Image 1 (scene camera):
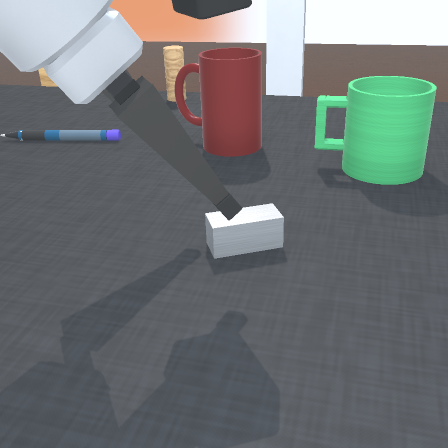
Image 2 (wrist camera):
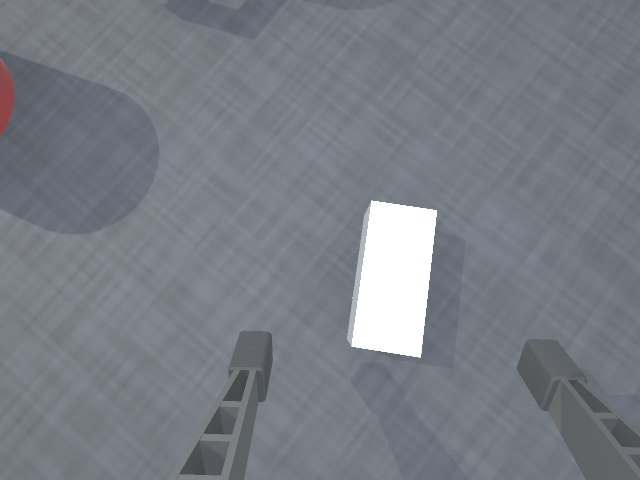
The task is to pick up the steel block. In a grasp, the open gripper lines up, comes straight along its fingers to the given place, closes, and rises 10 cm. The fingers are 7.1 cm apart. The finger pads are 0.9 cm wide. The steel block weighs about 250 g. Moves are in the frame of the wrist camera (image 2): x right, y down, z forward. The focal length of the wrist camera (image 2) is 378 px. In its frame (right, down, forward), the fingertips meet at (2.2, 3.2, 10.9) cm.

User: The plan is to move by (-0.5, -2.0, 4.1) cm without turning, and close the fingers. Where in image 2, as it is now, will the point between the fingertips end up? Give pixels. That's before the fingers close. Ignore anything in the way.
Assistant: (362, 270)

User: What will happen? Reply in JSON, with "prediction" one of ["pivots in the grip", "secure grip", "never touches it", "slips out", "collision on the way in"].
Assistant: {"prediction": "secure grip"}
